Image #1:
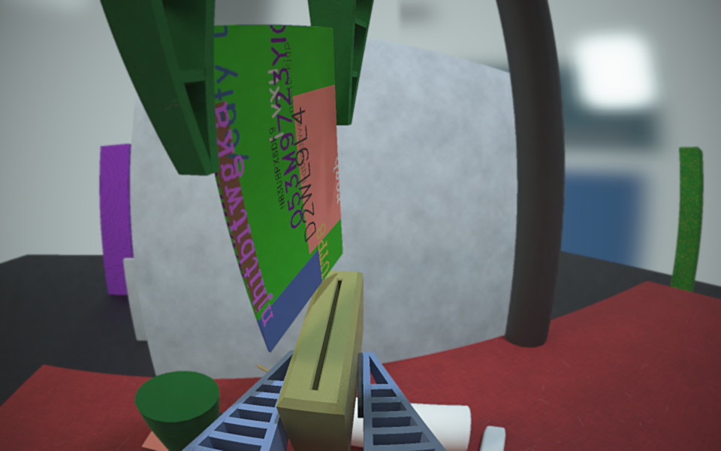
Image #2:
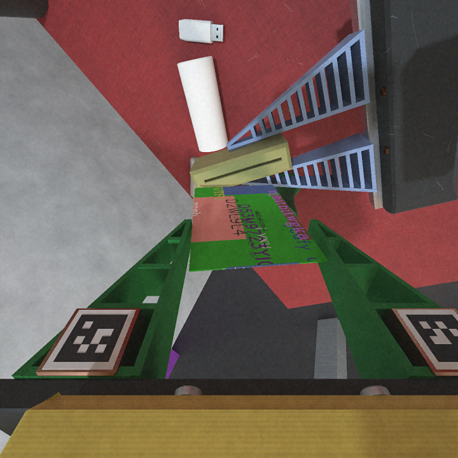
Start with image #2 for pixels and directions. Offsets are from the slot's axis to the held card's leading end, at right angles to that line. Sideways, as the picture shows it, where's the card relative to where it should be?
Too far left

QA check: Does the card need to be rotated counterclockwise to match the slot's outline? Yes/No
Yes

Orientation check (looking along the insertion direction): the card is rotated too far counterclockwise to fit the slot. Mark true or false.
False

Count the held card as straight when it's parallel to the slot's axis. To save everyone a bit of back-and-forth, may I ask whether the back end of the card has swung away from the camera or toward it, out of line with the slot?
Toward

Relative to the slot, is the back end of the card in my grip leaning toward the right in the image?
Yes

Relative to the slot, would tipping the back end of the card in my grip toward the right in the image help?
No

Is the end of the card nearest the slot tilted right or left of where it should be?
left

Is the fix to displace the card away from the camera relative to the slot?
No

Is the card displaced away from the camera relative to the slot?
Yes

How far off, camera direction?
9.2 mm too far from the camera.
